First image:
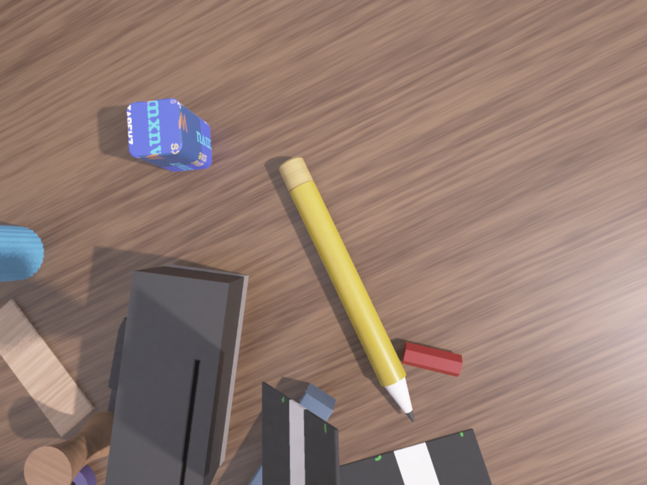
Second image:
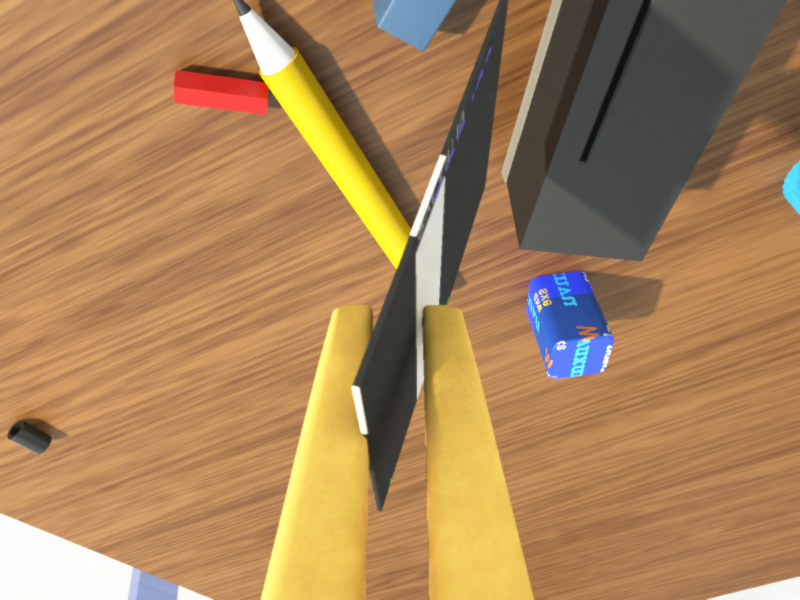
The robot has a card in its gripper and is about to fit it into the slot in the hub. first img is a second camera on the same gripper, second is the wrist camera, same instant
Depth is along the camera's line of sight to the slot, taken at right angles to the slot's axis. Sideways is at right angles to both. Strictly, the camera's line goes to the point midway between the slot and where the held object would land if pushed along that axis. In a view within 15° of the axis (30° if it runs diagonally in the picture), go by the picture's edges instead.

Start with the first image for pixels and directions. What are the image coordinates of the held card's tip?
(263, 457)

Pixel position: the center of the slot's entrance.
(188, 426)

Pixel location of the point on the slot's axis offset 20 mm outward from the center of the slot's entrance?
(172, 448)

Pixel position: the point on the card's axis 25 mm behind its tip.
(276, 479)

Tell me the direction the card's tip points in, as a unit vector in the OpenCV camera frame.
[-0.30, 0.19, 0.94]

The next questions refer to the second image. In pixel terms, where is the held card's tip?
(494, 100)

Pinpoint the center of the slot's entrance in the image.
(621, 69)

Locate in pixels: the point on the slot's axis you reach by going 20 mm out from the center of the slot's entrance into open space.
(642, 111)

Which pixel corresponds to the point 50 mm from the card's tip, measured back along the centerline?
(433, 278)

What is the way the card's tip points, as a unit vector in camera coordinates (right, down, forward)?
[0.30, -0.81, 0.51]

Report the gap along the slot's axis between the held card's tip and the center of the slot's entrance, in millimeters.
20.7 mm

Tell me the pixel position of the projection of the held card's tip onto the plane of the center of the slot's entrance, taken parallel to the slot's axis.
(485, 57)

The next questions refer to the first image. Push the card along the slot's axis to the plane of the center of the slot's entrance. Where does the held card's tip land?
(270, 433)

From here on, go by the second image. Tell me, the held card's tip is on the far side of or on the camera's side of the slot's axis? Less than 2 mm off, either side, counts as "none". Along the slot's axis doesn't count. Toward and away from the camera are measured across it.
camera's side

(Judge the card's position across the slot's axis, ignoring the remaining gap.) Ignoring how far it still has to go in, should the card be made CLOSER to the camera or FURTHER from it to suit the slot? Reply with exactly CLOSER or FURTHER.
FURTHER

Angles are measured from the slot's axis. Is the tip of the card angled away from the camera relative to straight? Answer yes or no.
no

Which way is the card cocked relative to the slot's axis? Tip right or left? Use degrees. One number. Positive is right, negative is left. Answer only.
20

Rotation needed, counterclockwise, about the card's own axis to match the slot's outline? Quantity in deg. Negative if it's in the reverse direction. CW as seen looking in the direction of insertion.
-7

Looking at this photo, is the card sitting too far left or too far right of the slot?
It's sitting too far left.
